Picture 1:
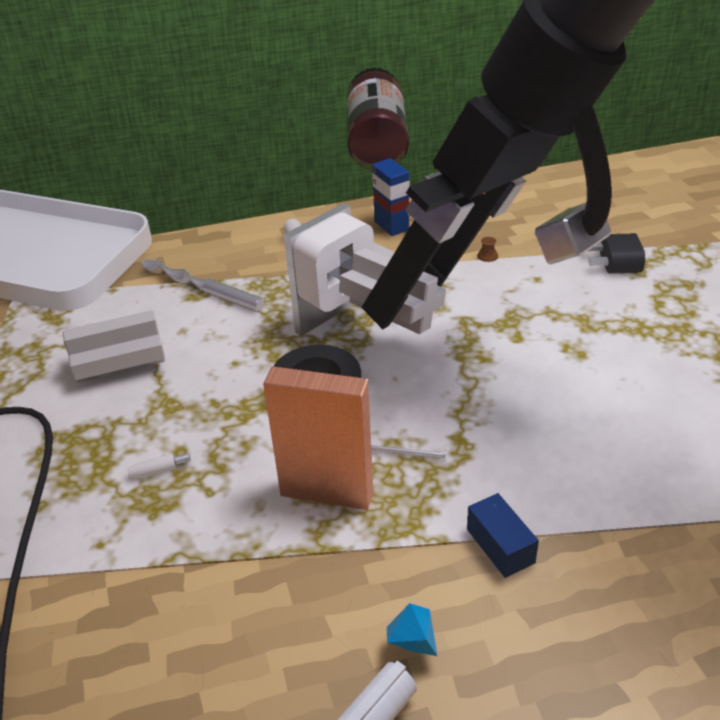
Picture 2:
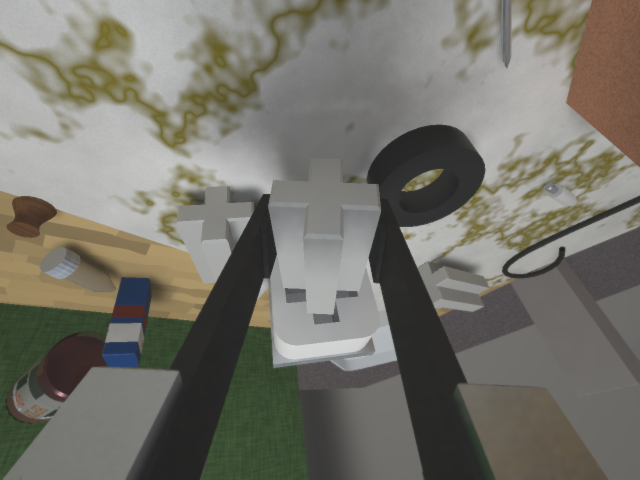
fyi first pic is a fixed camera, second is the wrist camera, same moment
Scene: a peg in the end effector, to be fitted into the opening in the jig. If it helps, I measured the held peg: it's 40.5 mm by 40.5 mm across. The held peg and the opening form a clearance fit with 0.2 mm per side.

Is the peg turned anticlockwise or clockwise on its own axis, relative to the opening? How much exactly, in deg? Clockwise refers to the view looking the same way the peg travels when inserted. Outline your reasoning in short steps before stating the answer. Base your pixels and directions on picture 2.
Across its tip, its midline runs from [286, 278] to [356, 281]
Matched to the opening, that would run from [286, 284] to [355, 275]
So it's rolled about 11° clockwise
=> 11° clockwise

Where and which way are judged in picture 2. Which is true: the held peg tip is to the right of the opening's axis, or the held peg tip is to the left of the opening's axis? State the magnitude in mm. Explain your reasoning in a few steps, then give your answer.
Tip at [321, 279], opening at [321, 288]
Gap along the axis ≈ 8.5 mm
Pushed straight in, it lands at [319, 286]
Its miss has a component of 1.8 px to the left
Scale that way ≈ 1.75 px/mm
Offset = 1.8 / 1.75 = 1.0 mm
=> 1.0 mm left

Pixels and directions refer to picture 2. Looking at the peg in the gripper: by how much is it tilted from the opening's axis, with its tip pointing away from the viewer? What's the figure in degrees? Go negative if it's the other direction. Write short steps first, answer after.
Tip at [321, 279]
50 mm back along its center line: [324, 222]
If it were straight, that would be at [336, 220]
The difference has a component of 3.7 px toward the viewer
At about 1.82 px/mm, that's 3.7 / 1.82 = 2.0 mm
Its tail end leans asin(2.0 / 50) = 2° that way, so its tip points away from the viewer
=> 2

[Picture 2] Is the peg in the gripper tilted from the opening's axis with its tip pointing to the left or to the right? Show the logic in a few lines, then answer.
Tip at [321, 279]
50 mm back along its center line: [324, 222]
If it were straight, that would be at [336, 220]
The difference has a component of 11.4 px to the left
At about 2.4 px/mm, that's 11.4 / 2.4 = 4.8 mm
Its tail end leans asin(4.8 / 50) = 6° that way, so its tip points to the right
=> right

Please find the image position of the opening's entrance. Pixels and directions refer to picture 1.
[347, 269]

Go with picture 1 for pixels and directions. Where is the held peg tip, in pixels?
[356, 274]

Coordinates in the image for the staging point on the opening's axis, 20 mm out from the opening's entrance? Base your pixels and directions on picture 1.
[366, 279]

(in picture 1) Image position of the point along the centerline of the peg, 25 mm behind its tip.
[382, 286]

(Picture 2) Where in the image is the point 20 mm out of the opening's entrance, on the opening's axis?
[325, 270]

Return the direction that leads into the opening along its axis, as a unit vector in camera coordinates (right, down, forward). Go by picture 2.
[-0.12, 0.59, 0.80]

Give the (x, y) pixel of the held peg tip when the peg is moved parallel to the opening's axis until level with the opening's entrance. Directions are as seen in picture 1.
[348, 270]
